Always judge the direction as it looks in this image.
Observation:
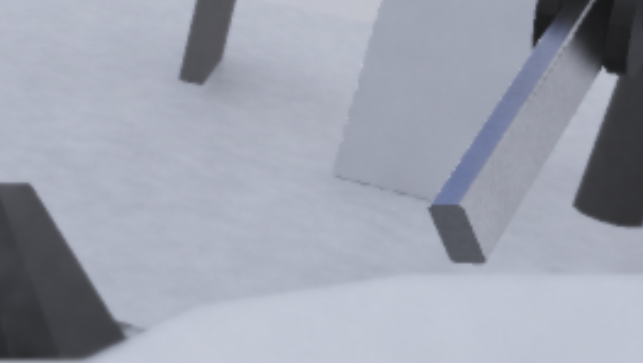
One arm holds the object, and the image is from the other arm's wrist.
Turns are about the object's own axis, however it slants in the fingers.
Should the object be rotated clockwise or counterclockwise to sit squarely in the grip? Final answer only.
clockwise
